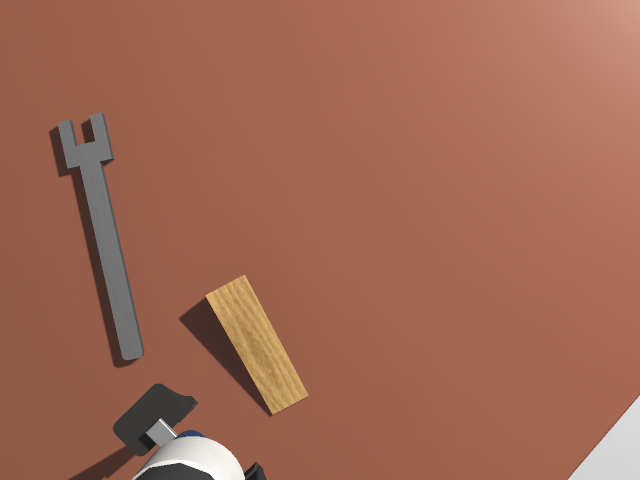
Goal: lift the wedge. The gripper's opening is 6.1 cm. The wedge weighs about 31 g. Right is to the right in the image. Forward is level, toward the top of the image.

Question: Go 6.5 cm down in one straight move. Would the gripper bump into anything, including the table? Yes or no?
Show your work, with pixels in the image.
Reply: Path of the gripper's tip: [219, 439] to [228, 423]
Height above the table: 4.6 cm to -1.9 cm
After 4.7 cm, a finger hits the table at [248, 463].
Answer: Yes
